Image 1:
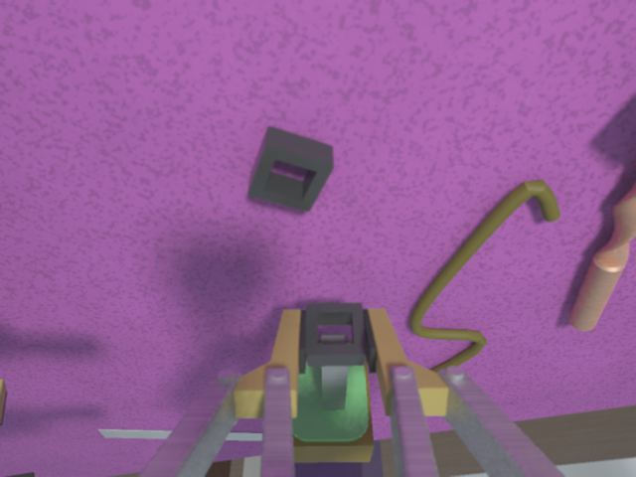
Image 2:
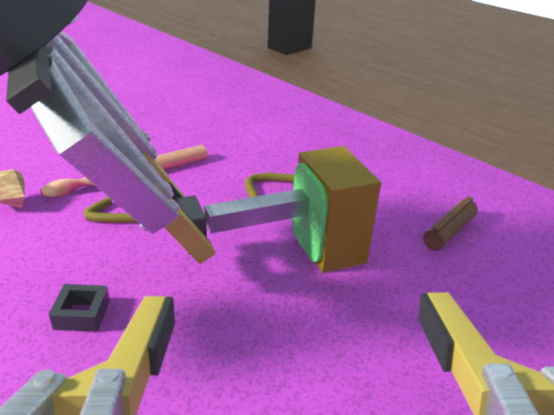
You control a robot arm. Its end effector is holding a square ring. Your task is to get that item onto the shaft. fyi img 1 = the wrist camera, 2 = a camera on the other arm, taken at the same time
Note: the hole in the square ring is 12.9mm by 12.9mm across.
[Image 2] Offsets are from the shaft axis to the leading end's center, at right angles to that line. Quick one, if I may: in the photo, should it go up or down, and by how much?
Up, 1.2 mm
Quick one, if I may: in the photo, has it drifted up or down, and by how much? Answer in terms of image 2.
Down, 1.2 mm
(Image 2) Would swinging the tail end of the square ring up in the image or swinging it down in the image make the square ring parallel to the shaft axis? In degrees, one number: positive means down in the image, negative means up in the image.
0
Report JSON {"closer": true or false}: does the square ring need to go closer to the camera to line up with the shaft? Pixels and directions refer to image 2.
{"closer": true}
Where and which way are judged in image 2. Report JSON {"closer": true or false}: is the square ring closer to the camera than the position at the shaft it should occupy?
{"closer": false}
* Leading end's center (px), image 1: x=334, y=340
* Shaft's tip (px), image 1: x=334, y=347
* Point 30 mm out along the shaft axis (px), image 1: x=336, y=305
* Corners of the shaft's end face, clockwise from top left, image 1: x=321, y=335, x=347, y=335, x=349, y=359, x=321, y=360
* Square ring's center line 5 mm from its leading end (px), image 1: x=335, y=333
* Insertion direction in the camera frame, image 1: [0.02, 0.65, 0.76]
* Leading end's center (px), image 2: x=201, y=222
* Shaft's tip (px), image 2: x=207, y=219
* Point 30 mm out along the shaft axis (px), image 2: x=146, y=230
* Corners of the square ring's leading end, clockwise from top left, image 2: x=195, y=194, x=206, y=216, x=207, y=252, x=196, y=228
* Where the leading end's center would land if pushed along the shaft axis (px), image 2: x=207, y=221
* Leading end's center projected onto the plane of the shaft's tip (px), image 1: x=334, y=344
